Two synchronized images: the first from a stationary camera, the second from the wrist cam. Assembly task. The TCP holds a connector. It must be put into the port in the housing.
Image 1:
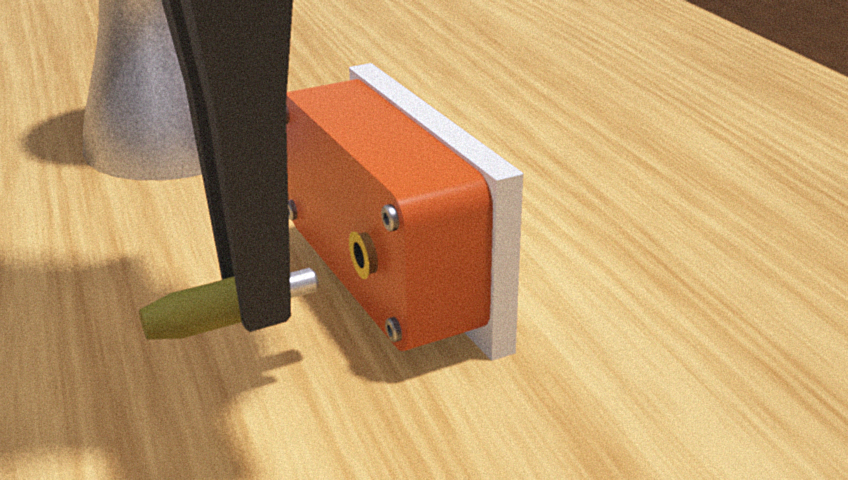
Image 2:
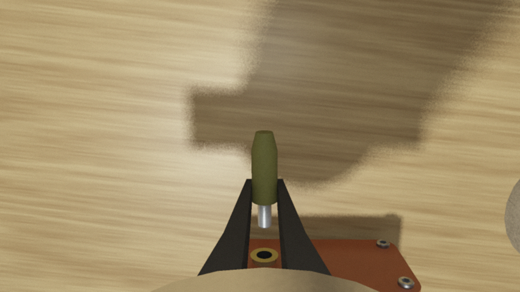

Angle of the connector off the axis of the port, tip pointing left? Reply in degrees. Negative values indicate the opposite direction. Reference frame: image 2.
0
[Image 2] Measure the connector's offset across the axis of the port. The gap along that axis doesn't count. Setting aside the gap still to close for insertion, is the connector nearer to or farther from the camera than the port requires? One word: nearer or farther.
farther
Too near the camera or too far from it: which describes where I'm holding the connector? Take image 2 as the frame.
Too far from it.
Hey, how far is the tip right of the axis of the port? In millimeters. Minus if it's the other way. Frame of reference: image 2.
0.2
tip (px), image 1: (315, 279)
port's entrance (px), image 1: (359, 255)
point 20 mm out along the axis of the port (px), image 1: (274, 277)
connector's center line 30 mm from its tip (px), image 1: (183, 314)
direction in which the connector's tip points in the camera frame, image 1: [0.89, -0.23, 0.40]
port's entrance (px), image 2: (264, 254)
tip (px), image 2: (264, 226)
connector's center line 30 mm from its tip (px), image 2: (264, 153)
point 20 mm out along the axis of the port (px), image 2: (264, 208)
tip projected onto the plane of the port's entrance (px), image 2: (264, 250)
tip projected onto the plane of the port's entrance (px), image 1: (359, 267)
